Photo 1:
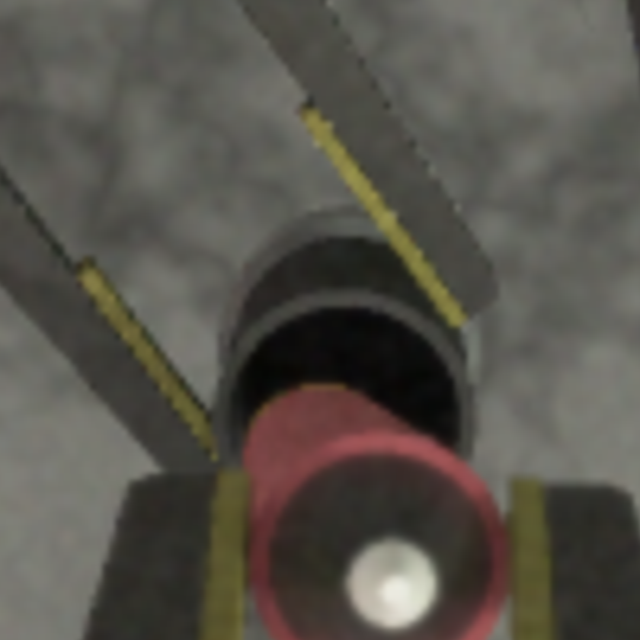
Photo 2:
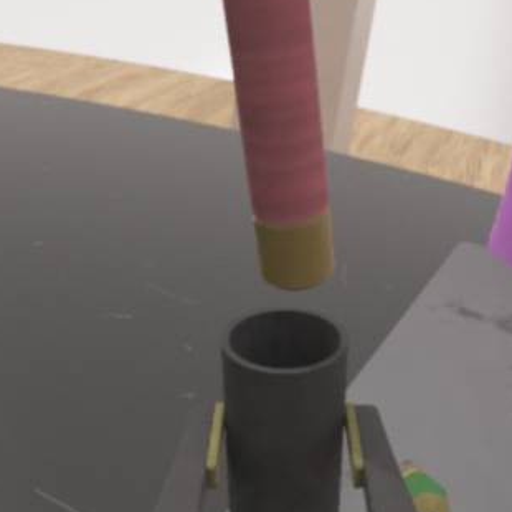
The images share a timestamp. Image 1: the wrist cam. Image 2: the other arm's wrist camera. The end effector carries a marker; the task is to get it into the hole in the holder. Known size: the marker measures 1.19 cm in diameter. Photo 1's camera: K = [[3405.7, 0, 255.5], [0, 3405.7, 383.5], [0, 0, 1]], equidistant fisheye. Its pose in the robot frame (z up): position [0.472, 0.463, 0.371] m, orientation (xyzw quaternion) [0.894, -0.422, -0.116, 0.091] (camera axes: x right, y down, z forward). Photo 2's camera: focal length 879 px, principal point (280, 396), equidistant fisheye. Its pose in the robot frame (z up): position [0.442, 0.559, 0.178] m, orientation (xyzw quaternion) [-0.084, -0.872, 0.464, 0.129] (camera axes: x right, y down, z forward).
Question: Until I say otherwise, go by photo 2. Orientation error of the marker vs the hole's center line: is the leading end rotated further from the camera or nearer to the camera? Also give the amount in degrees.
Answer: further, 5°
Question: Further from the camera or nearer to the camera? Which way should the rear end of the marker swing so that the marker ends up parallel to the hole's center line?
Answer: further
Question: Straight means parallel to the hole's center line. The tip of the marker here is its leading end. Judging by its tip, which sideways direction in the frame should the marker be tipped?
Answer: Left
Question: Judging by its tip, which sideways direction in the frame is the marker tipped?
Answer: Right
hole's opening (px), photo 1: (344, 421)
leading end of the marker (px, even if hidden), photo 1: (319, 459)
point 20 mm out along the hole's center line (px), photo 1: (341, 463)
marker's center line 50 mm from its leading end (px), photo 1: (339, 493)
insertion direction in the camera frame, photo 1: [0.04, -0.15, 0.99]
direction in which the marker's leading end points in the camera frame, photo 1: [-0.01, -0.02, 1.00]
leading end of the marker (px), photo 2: (298, 273)
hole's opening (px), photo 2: (284, 338)
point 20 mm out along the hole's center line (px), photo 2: (285, 229)
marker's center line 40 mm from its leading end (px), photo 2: (269, 32)
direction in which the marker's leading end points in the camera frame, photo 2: [0.11, 0.77, 0.63]
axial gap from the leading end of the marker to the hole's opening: 12 mm
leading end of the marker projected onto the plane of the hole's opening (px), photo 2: (297, 338)
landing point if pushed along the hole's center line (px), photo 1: (321, 433)
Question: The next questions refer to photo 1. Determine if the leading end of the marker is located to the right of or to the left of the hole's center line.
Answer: left
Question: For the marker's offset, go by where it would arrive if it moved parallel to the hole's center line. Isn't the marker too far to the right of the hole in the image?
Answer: No
